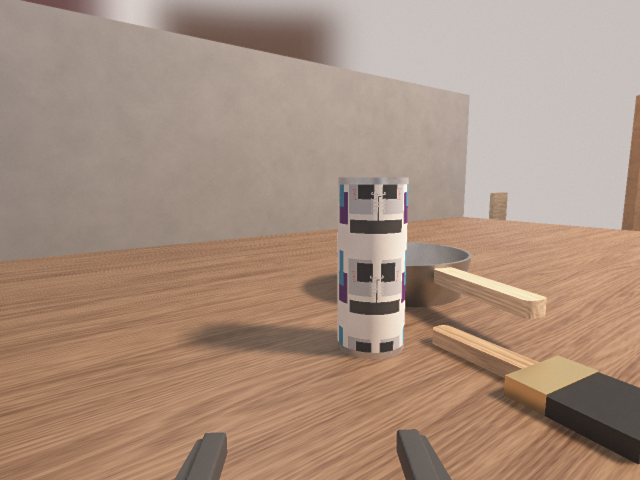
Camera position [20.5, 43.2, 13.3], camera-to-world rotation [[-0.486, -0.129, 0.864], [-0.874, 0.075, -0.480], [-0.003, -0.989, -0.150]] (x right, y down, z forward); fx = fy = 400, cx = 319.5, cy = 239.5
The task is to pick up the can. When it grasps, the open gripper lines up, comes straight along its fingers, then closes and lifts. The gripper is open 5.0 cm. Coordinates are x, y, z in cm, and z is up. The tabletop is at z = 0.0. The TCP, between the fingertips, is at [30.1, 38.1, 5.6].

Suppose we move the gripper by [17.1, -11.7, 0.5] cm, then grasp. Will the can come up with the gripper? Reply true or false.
false

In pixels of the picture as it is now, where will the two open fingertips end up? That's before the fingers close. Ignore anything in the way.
[309, 270] and [371, 269]
